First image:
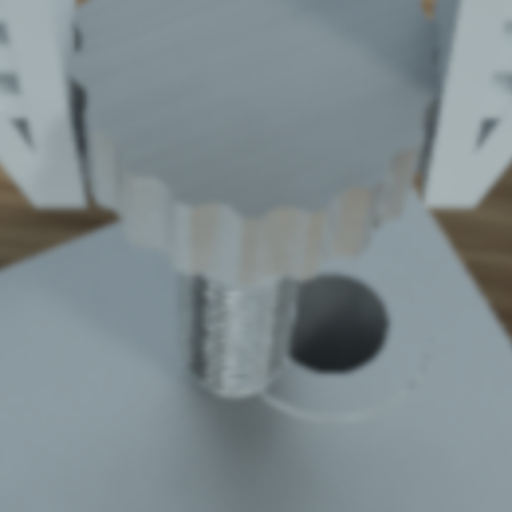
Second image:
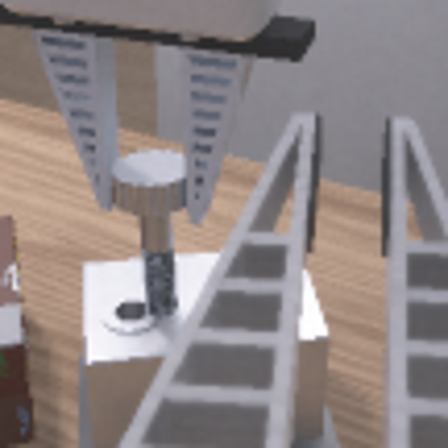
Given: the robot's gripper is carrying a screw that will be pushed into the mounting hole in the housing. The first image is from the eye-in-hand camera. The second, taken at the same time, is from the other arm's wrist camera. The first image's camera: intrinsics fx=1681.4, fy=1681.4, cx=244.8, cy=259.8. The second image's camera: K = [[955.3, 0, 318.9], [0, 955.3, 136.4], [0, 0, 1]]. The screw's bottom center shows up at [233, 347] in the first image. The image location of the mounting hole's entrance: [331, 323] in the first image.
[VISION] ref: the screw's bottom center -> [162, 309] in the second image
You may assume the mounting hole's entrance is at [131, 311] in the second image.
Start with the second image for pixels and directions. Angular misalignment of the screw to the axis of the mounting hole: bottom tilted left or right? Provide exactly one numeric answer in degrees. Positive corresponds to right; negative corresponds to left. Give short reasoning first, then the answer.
Bottom at [162, 309]
30 mm back along its center line: [156, 224]
If it were straight, that would be at [159, 229]
The difference has a component of 2.5 px left
At about 3.45 px/mm, that's 2.5 / 3.45 = 0.7 mm
Its back end leans asin(0.7 / 30) = 1° that way, so its bottom points right
Answer: 1
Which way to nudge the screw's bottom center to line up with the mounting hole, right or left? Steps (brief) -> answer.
Bottom at [162, 309], mounting hole at [131, 311]
Gap along the axis ≈ 0.6 mm
Pushed straight in, it lands at [162, 310]
Its miss has a component of 30.4 px right
Scale that way ≈ 3.3 px/mm
Offset = 30.4 / 3.3 = 9.2 mm
Answer: Left
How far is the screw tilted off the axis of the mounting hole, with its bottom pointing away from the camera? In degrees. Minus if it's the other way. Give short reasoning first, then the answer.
Bottom at [162, 309]
30 mm back along its center line: [156, 224]
If it were straight, that would be at [159, 229]
The difference has a component of 5.6 px away from the camera
At about 1.95 px/mm, that's 5.6 / 1.95 = 2.9 mm
Its back end leans asin(2.9 / 30) = 6° that way, so its bottom points towards the camera
Answer: -6
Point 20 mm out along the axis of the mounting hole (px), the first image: [337, 206]
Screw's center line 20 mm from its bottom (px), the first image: [241, 249]
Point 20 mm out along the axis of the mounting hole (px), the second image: [128, 258]
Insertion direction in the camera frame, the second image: [-0.05, 0.87, 0.49]
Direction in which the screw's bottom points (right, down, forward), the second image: [-0.01, 0.91, 0.41]
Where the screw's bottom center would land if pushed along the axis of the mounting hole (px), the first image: [234, 350]
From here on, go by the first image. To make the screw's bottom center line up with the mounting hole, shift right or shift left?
Right
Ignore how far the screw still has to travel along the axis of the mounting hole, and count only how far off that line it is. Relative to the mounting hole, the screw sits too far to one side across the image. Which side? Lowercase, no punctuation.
left
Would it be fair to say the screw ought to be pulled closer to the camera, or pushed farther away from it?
pushed
